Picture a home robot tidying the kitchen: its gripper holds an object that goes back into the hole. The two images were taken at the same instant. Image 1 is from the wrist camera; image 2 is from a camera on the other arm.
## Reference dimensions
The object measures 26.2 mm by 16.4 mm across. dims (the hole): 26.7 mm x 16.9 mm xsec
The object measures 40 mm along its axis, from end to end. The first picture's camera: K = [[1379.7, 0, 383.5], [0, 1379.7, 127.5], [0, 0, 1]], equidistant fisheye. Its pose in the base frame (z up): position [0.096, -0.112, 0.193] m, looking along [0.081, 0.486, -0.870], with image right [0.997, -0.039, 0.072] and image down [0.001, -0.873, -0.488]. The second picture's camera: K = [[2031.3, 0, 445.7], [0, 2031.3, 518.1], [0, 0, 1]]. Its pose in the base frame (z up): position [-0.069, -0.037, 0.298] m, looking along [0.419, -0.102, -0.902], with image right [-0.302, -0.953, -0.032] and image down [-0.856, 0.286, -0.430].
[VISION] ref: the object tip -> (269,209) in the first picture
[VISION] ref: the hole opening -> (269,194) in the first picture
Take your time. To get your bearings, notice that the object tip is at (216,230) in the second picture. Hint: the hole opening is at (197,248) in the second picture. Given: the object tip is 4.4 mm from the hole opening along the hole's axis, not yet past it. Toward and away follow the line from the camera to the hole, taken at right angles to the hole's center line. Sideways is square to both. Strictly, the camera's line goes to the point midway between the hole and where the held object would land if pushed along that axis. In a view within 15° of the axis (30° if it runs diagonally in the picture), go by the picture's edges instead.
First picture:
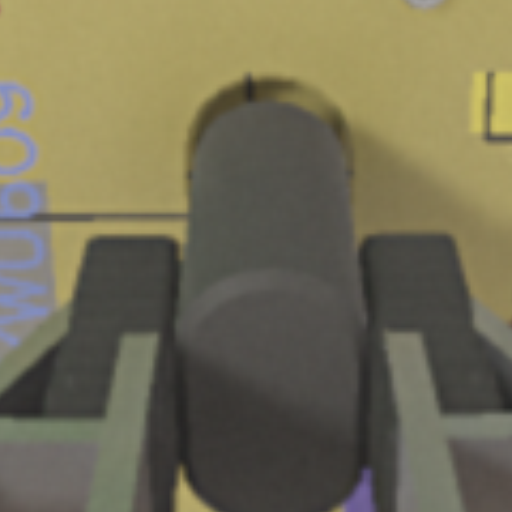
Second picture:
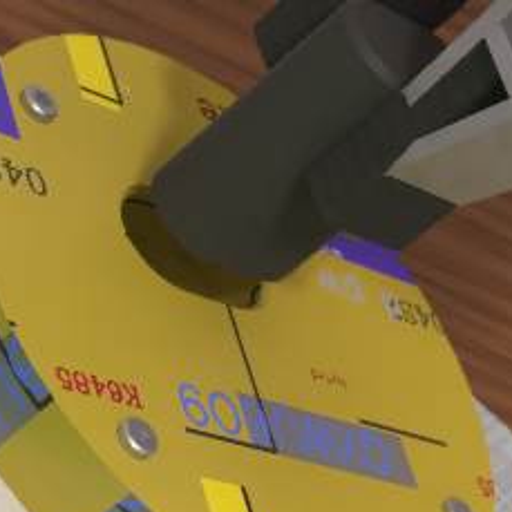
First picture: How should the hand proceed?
It's lined up and straight, so push it straight in.
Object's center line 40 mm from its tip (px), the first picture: (272,413)
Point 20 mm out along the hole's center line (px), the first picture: (271,277)
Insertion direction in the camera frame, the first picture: [-0.08, -0.37, 0.93]
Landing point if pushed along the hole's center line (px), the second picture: (196,247)
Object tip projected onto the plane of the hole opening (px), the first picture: (269,192)
